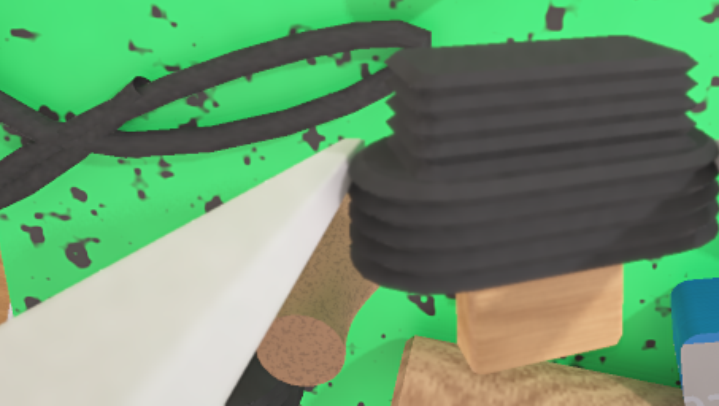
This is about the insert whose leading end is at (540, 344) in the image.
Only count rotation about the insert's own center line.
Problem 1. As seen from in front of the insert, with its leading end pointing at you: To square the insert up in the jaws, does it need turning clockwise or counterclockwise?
Counterclockwise
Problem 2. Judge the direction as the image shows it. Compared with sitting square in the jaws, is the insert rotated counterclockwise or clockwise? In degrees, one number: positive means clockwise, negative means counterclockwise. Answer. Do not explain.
-22
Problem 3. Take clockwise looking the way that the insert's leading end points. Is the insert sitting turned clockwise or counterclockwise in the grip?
Counterclockwise
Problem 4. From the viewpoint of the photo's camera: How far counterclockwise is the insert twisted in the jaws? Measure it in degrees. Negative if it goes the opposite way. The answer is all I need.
22
